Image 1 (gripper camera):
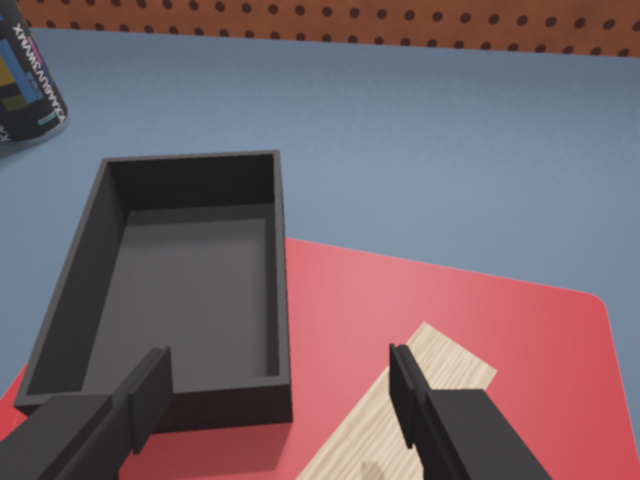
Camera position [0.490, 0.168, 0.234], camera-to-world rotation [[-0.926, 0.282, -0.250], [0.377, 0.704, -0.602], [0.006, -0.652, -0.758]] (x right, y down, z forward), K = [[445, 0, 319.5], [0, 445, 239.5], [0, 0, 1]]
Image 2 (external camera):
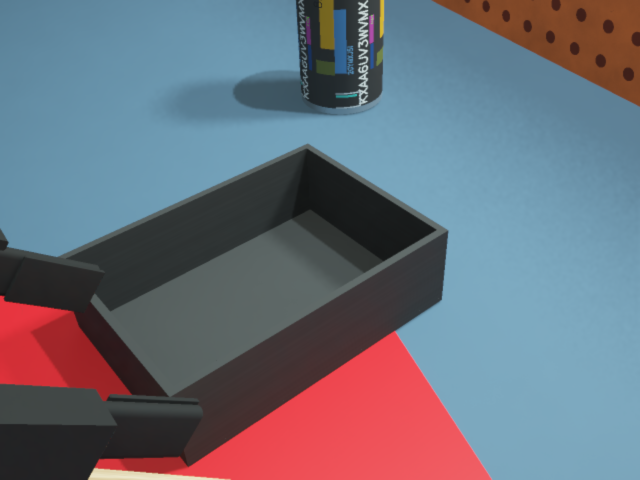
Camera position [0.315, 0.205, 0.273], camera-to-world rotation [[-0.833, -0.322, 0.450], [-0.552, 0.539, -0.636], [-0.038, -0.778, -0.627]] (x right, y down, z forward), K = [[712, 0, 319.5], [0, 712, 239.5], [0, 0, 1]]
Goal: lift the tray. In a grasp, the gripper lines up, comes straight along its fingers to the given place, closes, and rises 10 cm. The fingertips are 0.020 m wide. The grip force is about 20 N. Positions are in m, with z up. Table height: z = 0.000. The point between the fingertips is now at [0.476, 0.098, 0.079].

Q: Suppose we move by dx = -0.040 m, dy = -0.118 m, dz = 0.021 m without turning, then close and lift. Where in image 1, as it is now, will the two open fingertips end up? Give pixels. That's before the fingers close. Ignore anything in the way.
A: [199, 122] and [354, 121]

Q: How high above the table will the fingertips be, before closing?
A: 0.100 m

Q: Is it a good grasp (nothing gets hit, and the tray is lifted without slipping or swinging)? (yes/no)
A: no
